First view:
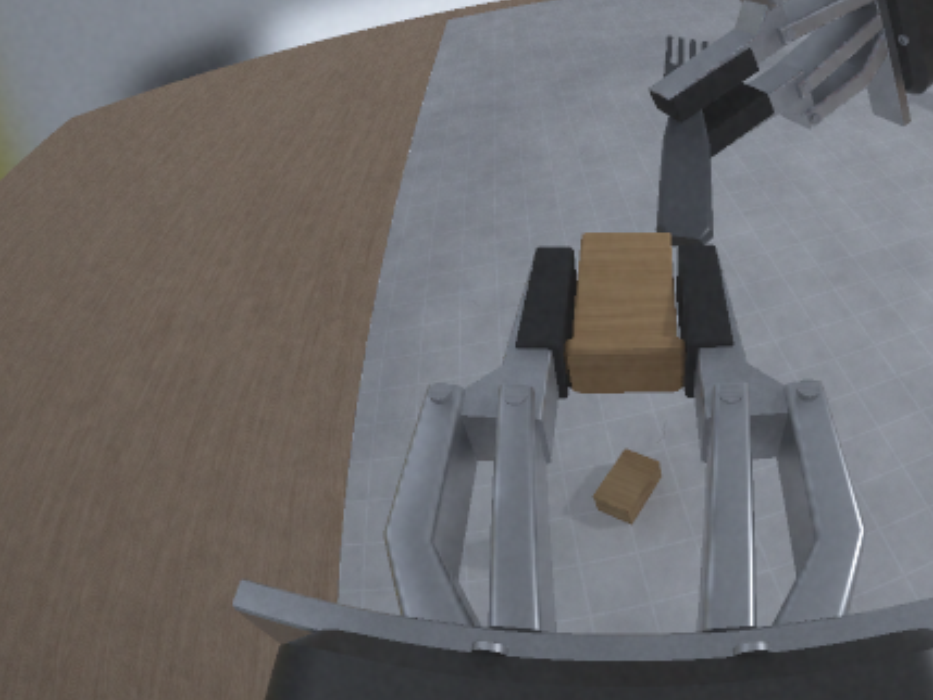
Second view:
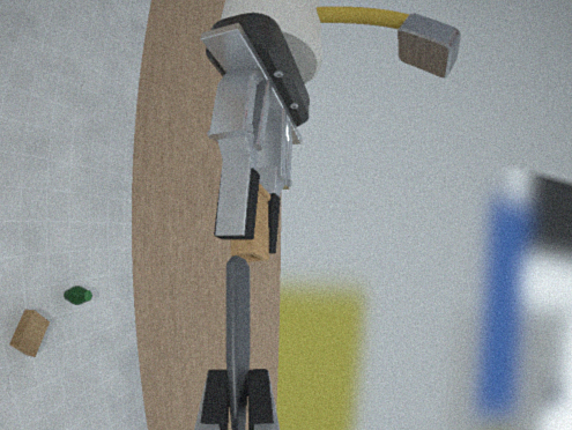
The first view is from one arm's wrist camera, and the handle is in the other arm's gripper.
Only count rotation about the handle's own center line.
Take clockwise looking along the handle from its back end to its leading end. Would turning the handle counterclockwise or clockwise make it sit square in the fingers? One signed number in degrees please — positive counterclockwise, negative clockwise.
-30
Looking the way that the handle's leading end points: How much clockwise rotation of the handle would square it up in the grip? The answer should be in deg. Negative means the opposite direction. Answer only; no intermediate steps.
30
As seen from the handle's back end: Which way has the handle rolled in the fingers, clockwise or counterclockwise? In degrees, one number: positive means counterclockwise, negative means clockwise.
30
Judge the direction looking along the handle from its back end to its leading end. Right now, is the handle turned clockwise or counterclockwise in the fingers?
Counterclockwise
